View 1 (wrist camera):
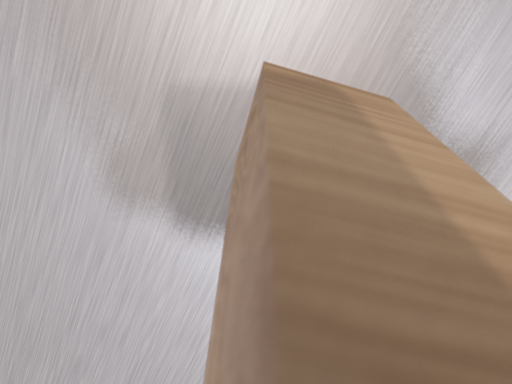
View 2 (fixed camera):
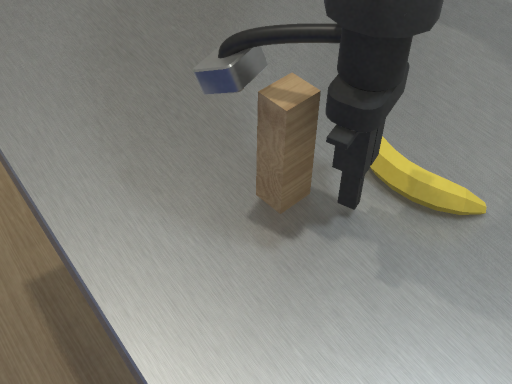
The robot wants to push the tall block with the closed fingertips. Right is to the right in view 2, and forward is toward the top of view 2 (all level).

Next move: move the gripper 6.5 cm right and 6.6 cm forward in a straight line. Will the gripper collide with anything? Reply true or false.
true
